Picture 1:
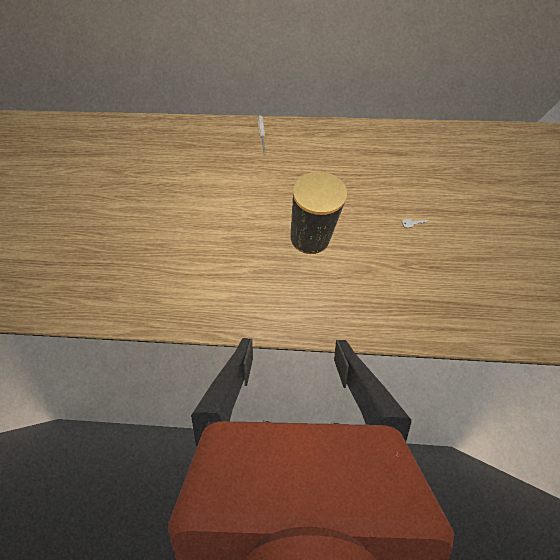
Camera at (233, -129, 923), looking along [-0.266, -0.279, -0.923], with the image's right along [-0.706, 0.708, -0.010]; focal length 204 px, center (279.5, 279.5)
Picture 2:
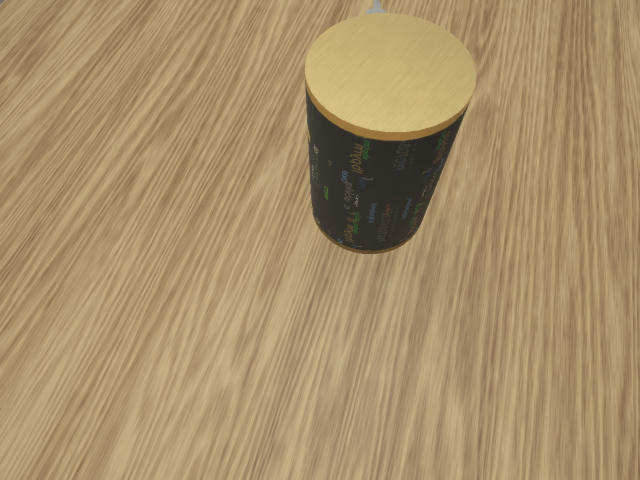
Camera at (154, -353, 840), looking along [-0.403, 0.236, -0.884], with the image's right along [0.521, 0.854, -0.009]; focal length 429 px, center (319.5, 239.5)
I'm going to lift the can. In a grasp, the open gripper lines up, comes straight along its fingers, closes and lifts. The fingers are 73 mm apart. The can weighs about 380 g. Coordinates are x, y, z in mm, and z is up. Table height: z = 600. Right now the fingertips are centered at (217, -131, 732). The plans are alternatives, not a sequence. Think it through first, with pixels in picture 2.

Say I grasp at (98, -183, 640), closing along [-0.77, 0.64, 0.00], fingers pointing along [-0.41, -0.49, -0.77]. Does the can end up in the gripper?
Open fingertips: (534, 248) and (524, 140)
Their height above the table: 40 mm
Way in: clear.
Between the pads: nothing. They close 56 mm to the side of it.
Answer: No.

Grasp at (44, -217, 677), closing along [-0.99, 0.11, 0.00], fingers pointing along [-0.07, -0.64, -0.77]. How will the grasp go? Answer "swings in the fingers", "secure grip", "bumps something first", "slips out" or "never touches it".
Open fingertips: (401, 60) and (479, 155)
Their height above the table: 77 mm
Way in: clear.
The fingers overlap it by 21 mm from their tips.
They meet a corner or a slope.
That's too steep for friction to hold.
Answer: slips out
